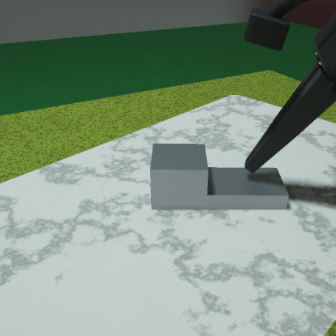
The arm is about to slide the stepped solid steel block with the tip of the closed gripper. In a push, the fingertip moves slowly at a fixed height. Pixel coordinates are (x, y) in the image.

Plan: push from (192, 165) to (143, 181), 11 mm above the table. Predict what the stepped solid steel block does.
It slides, and turns counterclockwise by about 50° (seen from above).
